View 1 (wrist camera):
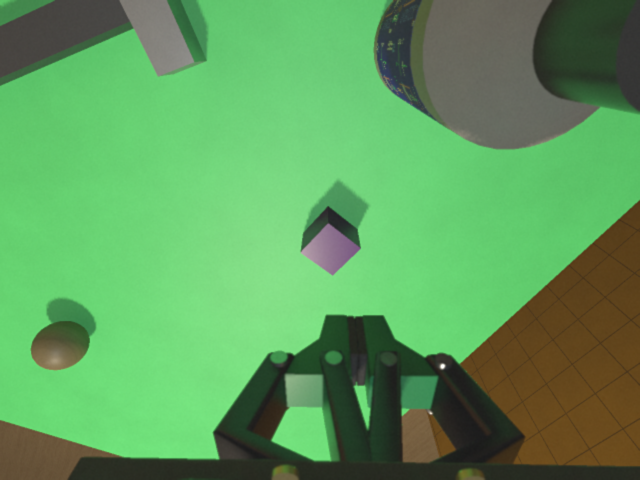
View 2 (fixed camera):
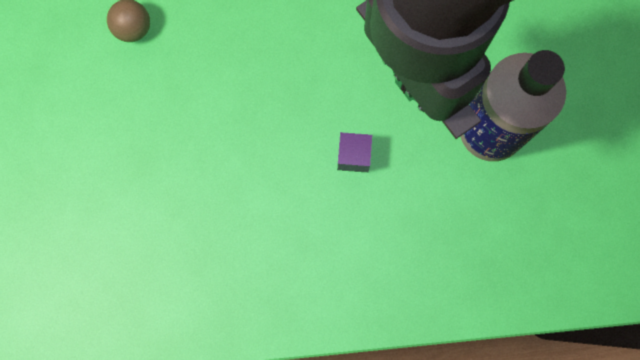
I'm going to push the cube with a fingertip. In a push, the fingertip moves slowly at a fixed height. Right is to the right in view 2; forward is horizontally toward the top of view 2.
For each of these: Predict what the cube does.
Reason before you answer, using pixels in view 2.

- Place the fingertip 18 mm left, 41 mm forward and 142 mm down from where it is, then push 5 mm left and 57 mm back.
Center of mass: (354, 152)
Path: (374, 93) to (370, 149)
Looking along the push, its line passes 15 mm left of the center of mass.
Pushing on the left turns it clockwise.
Answer: It slides, and turns clockwise by about 40° (seen from above).
